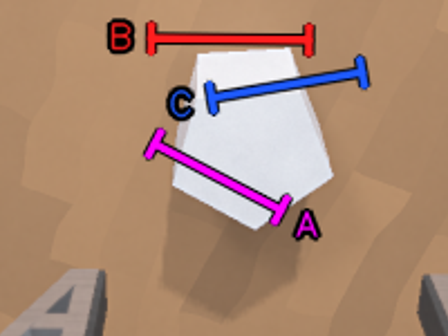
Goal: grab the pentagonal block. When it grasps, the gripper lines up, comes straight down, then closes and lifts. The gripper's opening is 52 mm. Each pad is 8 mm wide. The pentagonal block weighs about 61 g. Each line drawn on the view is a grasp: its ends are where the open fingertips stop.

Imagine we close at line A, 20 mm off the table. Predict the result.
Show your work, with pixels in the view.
Open fingertips: (154, 143) and (280, 209)
Way in: clear.
The fingers overlap it by 16 mm from their tips.
Width at the pads: 36 mm
Once gripped, the pads press on it about 20° from head-on.
Weight: about 61 g
Center of mass: (248, 131), 21 mm horizontally from the middle of where it's gripped
The pads can hold that.
Answer: It's held firmly, and lifts cleanly.
